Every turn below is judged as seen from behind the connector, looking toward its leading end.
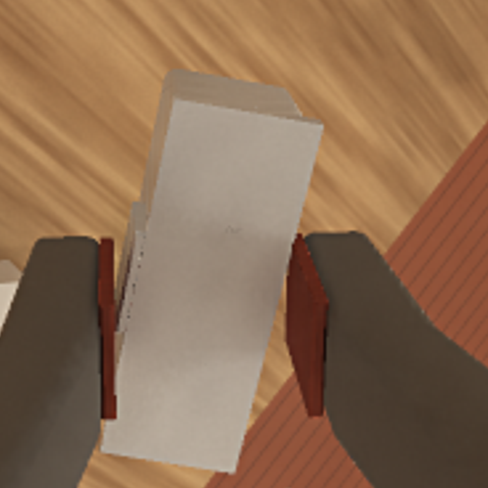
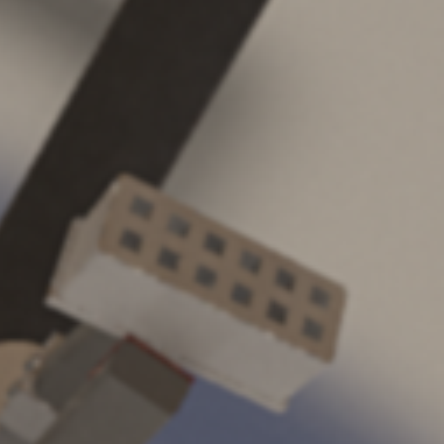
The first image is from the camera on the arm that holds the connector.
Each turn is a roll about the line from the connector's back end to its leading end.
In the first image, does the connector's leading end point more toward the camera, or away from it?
away
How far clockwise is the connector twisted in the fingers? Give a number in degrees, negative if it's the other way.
12
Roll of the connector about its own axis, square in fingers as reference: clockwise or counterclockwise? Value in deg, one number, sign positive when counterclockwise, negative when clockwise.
-12
